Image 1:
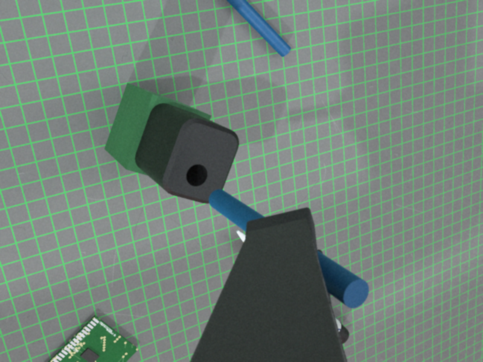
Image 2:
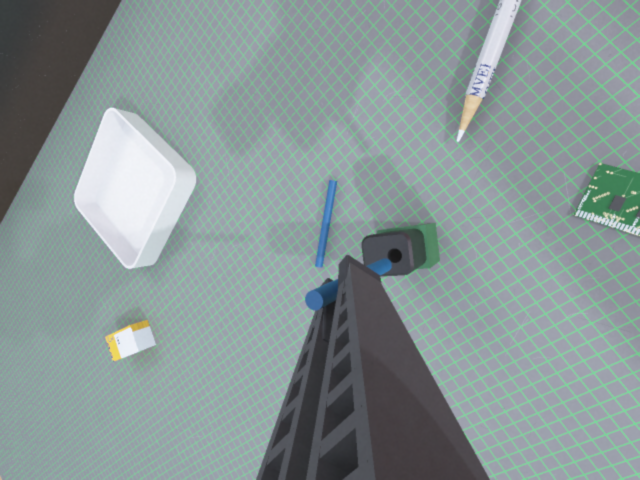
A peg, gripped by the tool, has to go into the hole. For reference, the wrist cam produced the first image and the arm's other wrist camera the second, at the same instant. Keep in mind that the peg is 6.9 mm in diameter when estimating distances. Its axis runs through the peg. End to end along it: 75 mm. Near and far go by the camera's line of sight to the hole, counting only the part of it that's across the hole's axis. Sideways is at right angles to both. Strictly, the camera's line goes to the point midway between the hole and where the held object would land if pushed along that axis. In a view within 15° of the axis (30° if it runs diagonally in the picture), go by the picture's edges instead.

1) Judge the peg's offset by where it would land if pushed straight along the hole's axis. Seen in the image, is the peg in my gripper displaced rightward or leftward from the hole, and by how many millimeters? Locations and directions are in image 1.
Leftward, 2.7 mm
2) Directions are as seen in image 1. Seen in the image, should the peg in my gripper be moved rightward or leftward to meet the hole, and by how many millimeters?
Rightward, 2.7 mm
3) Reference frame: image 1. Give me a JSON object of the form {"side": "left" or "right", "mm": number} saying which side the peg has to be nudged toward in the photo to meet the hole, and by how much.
{"side": "right", "mm": 2.7}
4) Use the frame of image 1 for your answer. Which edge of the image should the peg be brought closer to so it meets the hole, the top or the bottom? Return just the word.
top
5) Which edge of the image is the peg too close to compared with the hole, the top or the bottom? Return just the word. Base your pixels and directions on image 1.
bottom
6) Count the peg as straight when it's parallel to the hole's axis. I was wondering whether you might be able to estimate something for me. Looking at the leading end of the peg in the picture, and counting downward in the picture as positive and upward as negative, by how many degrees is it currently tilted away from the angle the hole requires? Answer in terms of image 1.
+2°
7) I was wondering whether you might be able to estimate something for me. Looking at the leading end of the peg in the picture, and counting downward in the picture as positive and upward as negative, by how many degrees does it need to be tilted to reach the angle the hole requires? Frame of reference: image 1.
-2°
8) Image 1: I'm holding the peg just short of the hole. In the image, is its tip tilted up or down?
Down
